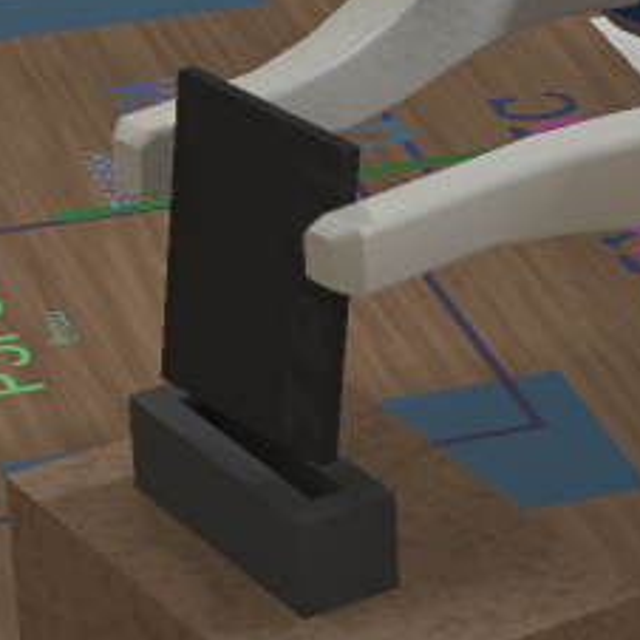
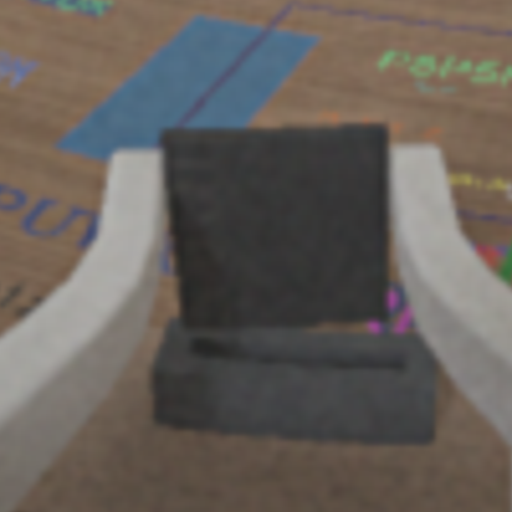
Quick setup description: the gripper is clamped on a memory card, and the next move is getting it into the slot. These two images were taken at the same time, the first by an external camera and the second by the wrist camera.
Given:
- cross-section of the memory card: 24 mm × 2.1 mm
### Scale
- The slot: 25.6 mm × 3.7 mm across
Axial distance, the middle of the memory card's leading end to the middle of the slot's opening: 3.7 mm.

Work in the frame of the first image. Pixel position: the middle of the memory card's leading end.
(247, 420)
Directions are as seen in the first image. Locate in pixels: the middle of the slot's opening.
(259, 443)
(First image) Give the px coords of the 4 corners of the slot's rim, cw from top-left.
(176, 398), (209, 388), (344, 489), (311, 500)
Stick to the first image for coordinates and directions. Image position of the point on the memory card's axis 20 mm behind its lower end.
(260, 226)
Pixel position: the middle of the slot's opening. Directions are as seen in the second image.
(296, 355)
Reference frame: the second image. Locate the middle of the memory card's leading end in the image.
(285, 322)
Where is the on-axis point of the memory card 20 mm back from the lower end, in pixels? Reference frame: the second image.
(278, 209)
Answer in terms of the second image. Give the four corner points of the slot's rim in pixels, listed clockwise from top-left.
(191, 337), (408, 351), (406, 370), (185, 355)
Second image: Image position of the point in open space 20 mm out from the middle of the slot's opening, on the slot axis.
(294, 231)
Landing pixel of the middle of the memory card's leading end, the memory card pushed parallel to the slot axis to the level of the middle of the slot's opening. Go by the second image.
(286, 344)
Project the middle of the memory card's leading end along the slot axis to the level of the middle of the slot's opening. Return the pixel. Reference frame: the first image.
(249, 455)
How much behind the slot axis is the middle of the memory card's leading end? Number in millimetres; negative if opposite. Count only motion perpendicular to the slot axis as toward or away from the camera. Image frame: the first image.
-2.3
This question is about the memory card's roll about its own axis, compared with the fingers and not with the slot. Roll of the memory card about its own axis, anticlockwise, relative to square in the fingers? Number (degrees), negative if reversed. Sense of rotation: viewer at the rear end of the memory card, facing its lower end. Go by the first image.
0
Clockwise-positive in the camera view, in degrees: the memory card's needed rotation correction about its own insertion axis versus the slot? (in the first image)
9°
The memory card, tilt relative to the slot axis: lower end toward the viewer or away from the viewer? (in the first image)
Toward
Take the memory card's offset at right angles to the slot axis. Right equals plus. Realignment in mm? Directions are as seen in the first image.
1.0 mm
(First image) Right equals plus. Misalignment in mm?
-1.0 mm
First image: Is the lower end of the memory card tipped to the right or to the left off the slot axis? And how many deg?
6° left
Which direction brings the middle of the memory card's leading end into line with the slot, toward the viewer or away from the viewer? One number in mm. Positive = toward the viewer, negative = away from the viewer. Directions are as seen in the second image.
2.2
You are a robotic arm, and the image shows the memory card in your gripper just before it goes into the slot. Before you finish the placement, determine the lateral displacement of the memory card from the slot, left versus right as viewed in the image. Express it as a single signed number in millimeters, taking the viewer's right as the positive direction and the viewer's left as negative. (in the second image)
-1.2 mm
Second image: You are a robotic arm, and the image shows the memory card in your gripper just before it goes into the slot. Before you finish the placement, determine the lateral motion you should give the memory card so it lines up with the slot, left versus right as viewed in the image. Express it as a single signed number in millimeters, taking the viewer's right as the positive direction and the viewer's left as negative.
+1.2 mm
